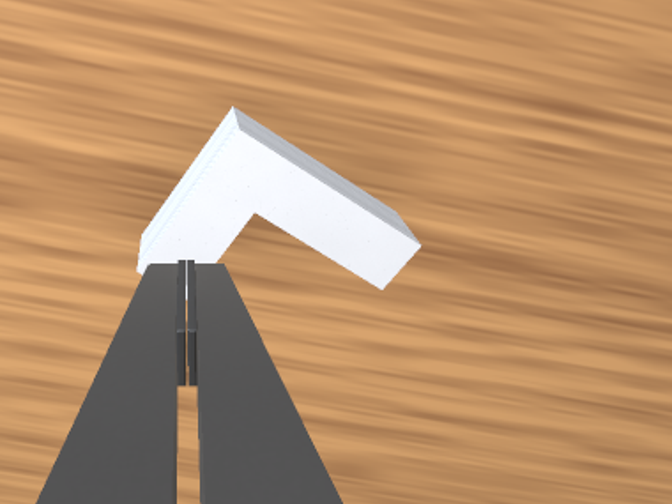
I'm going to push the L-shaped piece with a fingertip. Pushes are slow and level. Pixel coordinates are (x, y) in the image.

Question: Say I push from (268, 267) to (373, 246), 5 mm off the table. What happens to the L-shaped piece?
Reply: It slides, and turns counterclockwise by about 15° (seen from above).
